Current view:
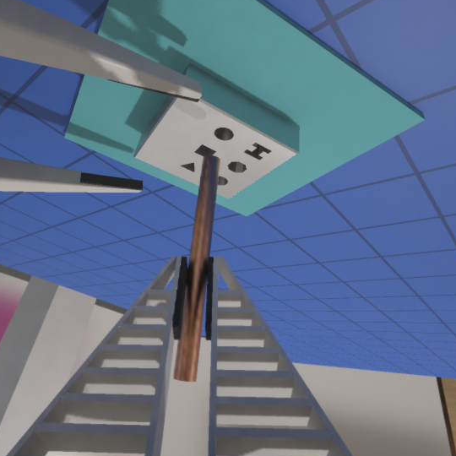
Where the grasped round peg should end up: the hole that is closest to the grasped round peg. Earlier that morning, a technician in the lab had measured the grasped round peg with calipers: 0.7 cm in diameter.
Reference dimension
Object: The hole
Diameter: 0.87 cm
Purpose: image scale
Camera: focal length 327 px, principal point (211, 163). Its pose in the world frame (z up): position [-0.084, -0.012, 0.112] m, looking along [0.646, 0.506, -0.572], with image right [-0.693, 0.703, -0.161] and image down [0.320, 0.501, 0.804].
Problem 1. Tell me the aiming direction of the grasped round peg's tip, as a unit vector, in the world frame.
[-0.08, -0.15, -0.99]
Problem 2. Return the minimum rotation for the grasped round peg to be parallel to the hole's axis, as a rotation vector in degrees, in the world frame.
[9, -5, 0]
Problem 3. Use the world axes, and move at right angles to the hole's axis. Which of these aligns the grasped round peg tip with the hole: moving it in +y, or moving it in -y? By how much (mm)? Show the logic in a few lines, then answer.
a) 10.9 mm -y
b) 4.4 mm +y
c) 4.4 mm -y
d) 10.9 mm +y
Move right ≈ 3.0 mm, along [-0.63, 0.78, 0.00]
Move away from the camera ≈ 3.2 mm, along [0.78, 0.63, 0.00]
y: 3.0 × 0.78 + 3.2 × 0.63 = 4.4 mm
Answer: b
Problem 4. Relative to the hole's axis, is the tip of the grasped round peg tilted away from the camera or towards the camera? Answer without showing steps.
Towards
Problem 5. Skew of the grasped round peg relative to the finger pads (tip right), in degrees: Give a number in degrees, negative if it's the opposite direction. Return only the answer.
5
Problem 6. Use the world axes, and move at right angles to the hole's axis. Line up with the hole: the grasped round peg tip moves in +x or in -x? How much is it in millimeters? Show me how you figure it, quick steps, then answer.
Move right ≈ 3.0 mm, along [-0.63, 0.78, 0.00]
Move away from the camera ≈ 3.2 mm, along [0.78, 0.63, 0.00]
x: 3.0 × -0.63 + 3.2 × 0.78 = 0.6 mm
Answer: +x, 0.6 mm
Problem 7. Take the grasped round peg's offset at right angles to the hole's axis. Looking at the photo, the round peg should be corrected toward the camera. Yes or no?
No
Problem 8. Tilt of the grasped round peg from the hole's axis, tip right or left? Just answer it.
Left
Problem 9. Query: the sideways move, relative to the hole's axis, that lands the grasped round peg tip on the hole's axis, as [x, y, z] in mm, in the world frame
[0.6, 4.4, 0.0]
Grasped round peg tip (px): (211, 159)
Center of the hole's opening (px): (223, 134)
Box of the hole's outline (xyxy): [214, 127, 233, 140]
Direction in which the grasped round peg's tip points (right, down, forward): [0.11, -0.89, 0.44]
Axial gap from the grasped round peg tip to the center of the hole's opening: 16.8 mm
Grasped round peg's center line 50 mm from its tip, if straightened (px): (185, 287)
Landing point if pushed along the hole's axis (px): (217, 127)
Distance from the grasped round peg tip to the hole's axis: 4.4 mm
